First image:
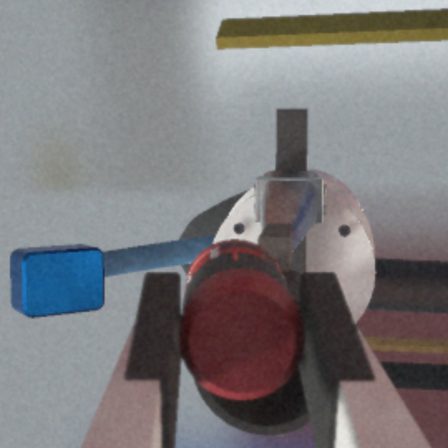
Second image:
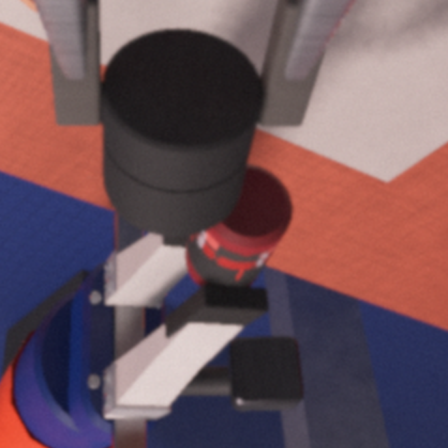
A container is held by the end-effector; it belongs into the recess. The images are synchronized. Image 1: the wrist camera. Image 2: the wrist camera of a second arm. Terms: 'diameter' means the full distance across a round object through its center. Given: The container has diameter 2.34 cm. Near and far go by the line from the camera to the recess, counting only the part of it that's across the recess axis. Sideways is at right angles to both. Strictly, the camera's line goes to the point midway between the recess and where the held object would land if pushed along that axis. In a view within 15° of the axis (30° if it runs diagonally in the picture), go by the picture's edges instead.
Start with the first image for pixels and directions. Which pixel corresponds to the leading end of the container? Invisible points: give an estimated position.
(234, 285)

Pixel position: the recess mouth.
(263, 363)

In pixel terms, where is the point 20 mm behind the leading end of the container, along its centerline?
(237, 306)

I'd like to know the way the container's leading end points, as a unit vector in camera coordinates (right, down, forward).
[0.02, -0.11, 0.99]

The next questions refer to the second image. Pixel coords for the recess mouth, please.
(172, 174)

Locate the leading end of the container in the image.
(249, 201)

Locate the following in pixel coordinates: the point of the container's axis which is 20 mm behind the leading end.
(236, 229)

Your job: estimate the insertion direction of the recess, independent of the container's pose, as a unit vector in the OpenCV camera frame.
[0.04, -0.64, -0.77]

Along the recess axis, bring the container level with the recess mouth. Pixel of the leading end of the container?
(250, 198)

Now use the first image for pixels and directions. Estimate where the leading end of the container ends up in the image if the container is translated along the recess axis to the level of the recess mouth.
(235, 283)

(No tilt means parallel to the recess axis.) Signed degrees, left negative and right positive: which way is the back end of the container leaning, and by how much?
+9°

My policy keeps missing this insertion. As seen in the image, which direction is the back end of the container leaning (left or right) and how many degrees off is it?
Right, 9 degrees

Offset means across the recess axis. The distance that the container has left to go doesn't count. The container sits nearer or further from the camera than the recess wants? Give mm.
Nearer, 15.6 mm.

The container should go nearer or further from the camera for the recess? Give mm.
Further, 15.6 mm.

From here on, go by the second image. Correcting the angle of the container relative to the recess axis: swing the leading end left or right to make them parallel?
left

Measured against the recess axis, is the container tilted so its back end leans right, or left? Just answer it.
left
